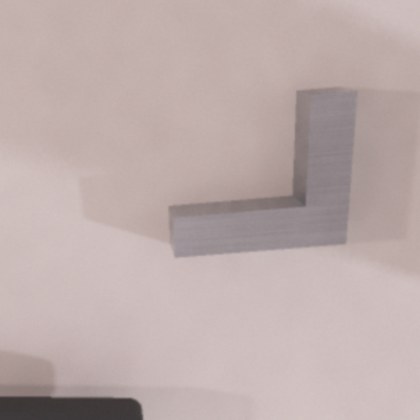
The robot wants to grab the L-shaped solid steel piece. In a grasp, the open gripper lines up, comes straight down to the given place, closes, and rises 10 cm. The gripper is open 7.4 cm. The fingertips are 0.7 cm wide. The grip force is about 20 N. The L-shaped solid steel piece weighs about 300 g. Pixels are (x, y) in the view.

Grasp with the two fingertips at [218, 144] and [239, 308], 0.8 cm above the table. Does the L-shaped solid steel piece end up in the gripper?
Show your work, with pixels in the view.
Way in: clear.
The fingers overlap it by 1.2 cm from their tips.
Width at the pads: 1.7 cm
Once gripped, the pads press on it head-on.
Weight: about 300 g
Center of mass: [279, 196], 2.3 cm horizontally from the middle of where it's gripped
The pads can hold that.
Answer: Yes.
